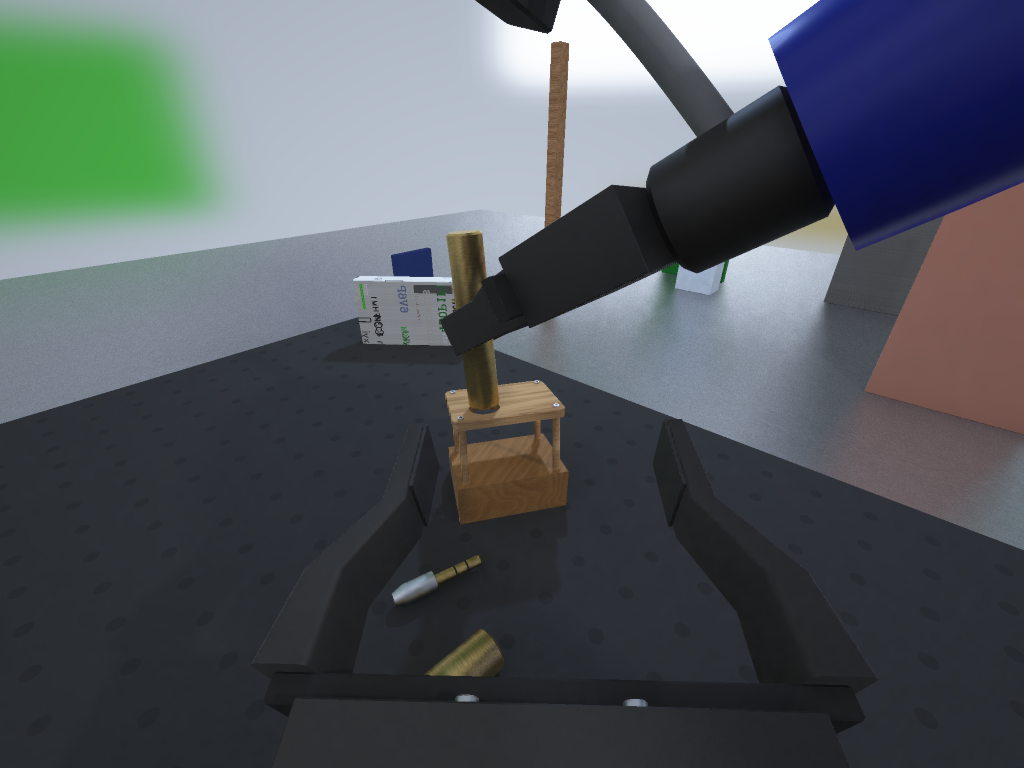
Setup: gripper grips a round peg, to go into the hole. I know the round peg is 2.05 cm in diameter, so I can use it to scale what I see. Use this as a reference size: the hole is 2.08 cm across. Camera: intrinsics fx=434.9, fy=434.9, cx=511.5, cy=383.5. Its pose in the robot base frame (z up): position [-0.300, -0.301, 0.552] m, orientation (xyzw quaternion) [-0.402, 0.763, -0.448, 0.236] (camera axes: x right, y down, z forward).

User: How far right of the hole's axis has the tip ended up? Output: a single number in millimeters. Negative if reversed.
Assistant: 0.1
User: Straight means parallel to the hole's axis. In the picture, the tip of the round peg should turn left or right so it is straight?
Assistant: left
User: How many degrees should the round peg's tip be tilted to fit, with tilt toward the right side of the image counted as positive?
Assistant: -3°
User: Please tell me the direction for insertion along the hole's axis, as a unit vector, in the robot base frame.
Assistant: [-0.13, 0.05, -0.99]
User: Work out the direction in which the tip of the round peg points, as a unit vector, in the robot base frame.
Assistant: [-0.11, -0.02, -0.99]
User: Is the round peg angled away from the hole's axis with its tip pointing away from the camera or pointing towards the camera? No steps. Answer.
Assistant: away
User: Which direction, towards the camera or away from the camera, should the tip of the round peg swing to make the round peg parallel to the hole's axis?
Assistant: towards
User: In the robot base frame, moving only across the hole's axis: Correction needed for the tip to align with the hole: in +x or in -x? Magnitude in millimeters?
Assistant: 0.1 mm +x
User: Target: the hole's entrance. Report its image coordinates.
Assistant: (484, 407)
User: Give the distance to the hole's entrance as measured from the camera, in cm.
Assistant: 29.3 cm
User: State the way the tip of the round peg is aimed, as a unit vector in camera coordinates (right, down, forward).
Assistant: [0.08, 0.90, 0.42]
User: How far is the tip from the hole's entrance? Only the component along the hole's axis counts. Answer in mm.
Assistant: 3.0 mm
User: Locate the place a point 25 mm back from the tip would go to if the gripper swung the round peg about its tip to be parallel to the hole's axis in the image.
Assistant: (482, 368)
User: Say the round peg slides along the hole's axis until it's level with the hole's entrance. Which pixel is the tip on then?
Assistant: (484, 407)
